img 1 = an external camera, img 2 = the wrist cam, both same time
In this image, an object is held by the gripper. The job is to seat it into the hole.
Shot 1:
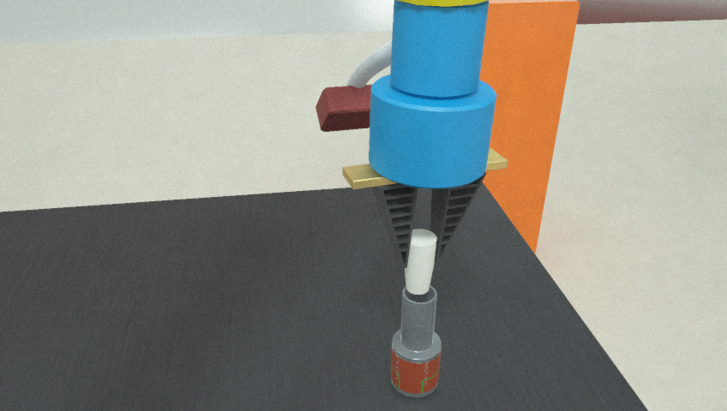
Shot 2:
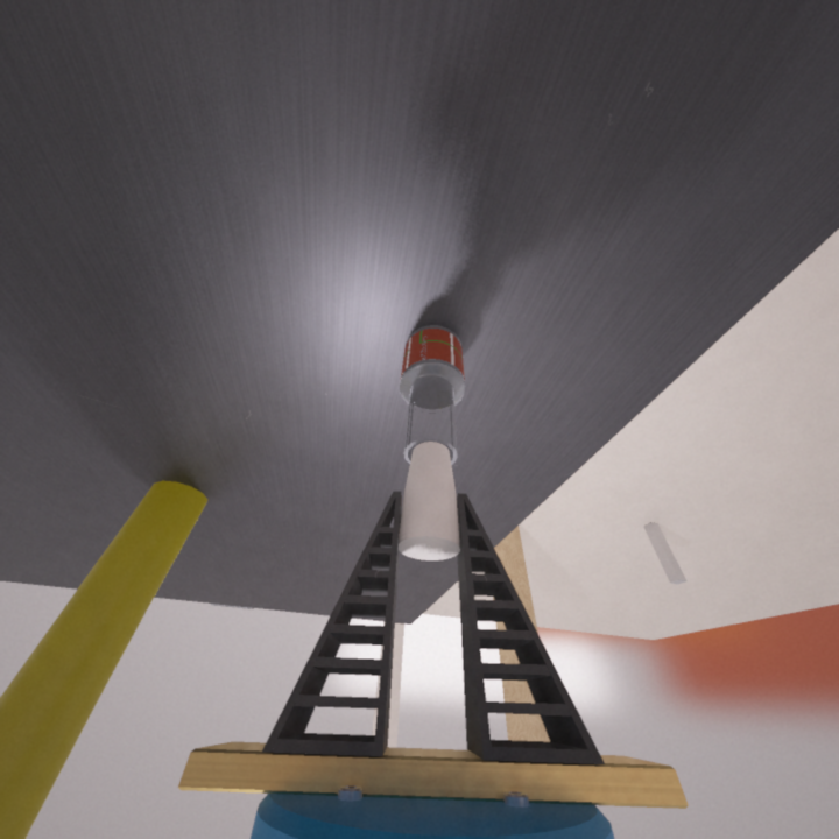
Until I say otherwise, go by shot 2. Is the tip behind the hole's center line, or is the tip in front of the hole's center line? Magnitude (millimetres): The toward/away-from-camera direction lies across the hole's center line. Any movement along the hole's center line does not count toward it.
in front, 4.1 mm
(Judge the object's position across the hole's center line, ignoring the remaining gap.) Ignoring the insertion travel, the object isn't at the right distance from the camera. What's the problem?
It's too close to the camera.
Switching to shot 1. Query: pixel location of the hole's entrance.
[419, 293]
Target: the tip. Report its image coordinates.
[417, 287]
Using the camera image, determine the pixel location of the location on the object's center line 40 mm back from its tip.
[420, 240]
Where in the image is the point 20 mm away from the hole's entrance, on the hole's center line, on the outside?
[421, 270]
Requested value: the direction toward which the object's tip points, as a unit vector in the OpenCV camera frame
[0.00, 0.87, 0.49]
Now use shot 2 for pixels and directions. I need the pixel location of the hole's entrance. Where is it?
[430, 455]
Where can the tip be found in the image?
[431, 453]
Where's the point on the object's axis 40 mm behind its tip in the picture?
[428, 541]
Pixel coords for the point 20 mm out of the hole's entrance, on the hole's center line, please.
[429, 493]
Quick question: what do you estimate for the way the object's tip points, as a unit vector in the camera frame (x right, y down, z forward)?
[0.05, -0.73, 0.68]
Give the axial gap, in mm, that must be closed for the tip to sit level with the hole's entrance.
1.9 mm
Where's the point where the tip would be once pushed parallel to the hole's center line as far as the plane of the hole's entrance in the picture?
[431, 450]
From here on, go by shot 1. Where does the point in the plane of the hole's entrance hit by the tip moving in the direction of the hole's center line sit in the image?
[417, 289]
